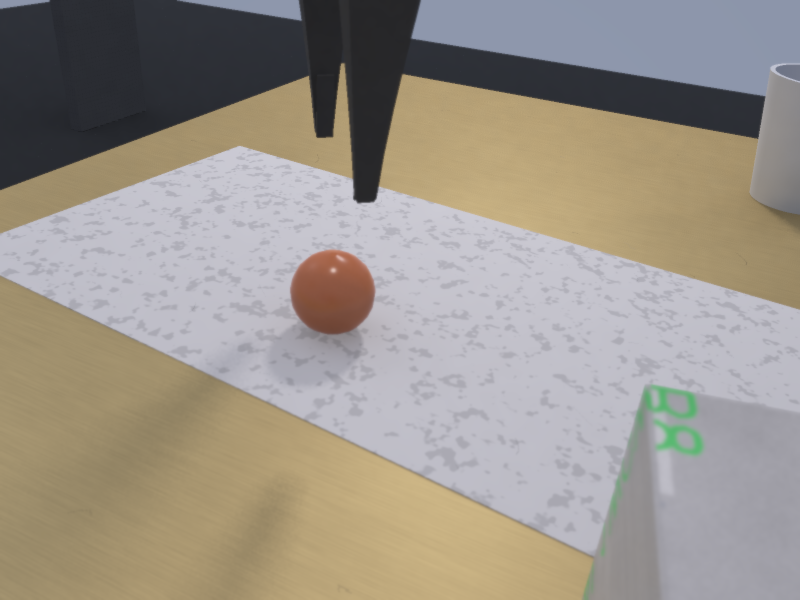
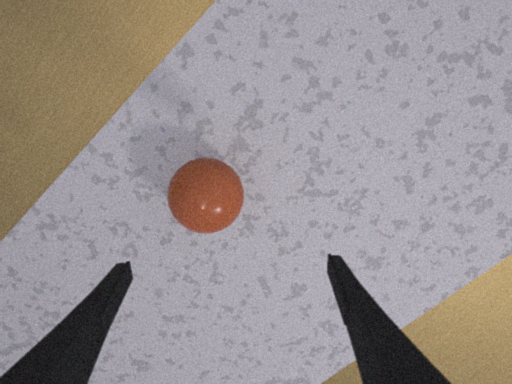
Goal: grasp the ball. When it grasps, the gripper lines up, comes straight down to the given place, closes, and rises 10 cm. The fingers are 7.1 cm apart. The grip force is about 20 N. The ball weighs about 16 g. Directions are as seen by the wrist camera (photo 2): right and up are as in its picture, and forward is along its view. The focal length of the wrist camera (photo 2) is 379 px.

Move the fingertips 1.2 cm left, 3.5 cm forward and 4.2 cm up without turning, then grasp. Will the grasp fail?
Yes.
